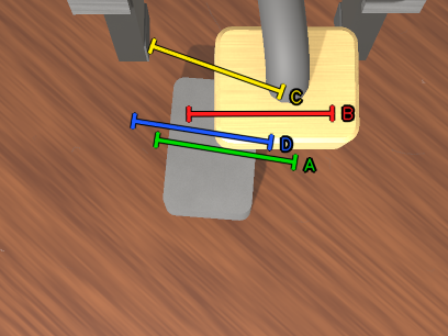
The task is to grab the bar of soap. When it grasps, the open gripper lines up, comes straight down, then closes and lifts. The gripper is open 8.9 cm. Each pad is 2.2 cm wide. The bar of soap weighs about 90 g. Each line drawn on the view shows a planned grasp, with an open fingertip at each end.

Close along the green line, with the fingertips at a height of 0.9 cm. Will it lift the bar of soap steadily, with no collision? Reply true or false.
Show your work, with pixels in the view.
Open fingertips: [156, 139] and [294, 162]
Way in: clear.
The fingers overlap it by 1.5 cm from their tips.
Width at the pads: 5.4 cm
Once gripped, the pads press on it head-on.
Weight: about 90 g
Center of mass: [212, 149], 0.1 cm horizontally from the middle of where it's gripped
The pads can hold that.
Answer: true
